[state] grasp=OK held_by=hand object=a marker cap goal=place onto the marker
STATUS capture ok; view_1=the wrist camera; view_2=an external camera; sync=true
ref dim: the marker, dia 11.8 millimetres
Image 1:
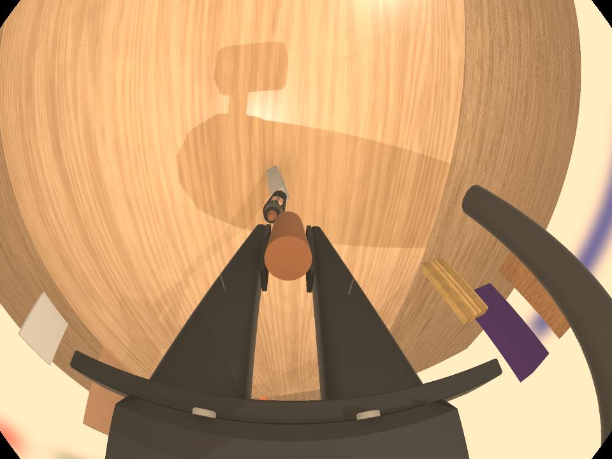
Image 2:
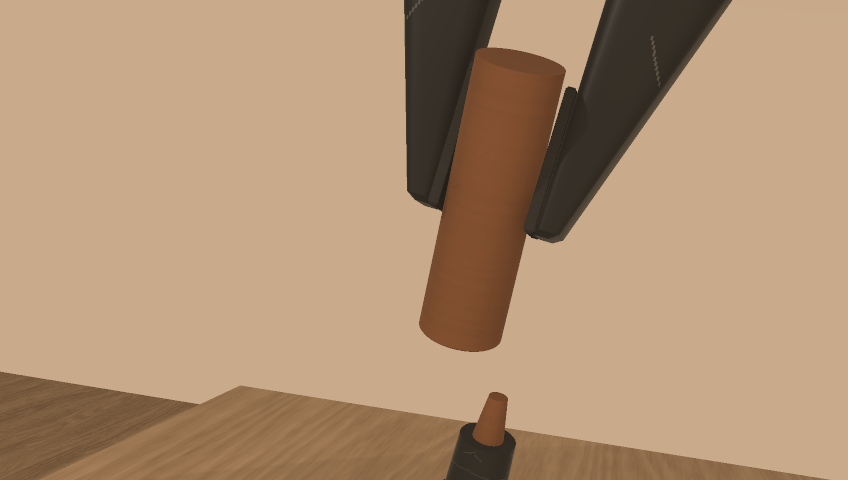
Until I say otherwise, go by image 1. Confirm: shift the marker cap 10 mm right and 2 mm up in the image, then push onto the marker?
No. That move goes the wrong way. Shift the marker cap 10 mm left and 2 mm up in the image. Then guide it straight on.
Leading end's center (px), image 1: (288, 225)
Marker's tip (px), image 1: (271, 218)
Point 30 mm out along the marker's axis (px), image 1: (265, 231)
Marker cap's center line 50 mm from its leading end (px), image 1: (288, 257)
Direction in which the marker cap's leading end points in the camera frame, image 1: [-0.08, -0.23, 0.97]
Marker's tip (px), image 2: (498, 396)
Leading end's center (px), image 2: (459, 331)
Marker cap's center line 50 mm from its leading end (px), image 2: (519, 68)
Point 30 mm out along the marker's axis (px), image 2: (537, 246)
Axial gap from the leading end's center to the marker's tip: 9 mm
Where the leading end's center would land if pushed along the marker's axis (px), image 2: (449, 376)
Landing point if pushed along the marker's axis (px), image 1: (288, 221)
